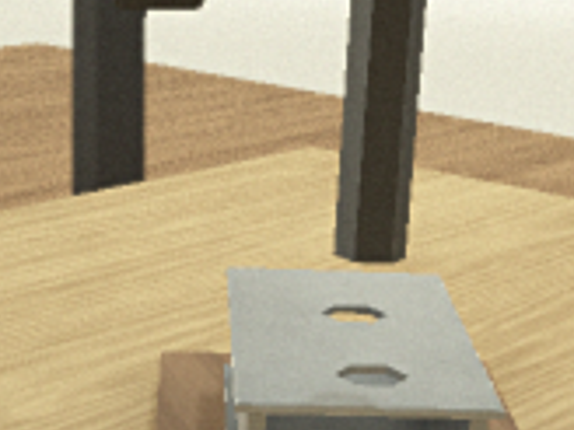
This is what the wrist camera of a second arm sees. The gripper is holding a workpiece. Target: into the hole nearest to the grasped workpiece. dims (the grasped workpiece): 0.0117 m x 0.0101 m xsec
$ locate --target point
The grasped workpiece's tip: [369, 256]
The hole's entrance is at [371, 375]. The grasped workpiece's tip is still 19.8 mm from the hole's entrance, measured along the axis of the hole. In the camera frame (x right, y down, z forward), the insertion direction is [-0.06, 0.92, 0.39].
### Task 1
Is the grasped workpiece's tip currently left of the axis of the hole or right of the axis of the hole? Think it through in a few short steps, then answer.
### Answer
Tip at [369, 256], hole at [371, 375]
Gap along the axis ≈ 19.8 mm
Pushed straight in, it lands at [362, 374]
Its miss has a component of 9.7 px left
Scale that way ≈ 6.08 px/mm
Offset = 9.7 / 6.08 = 1.6 mm
=> Left
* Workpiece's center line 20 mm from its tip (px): [378, 130]
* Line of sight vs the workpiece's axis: 78°
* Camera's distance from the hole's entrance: 29.1 cm
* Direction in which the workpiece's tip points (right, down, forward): [-0.07, 0.93, 0.35]
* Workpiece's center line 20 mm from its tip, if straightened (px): [377, 131]
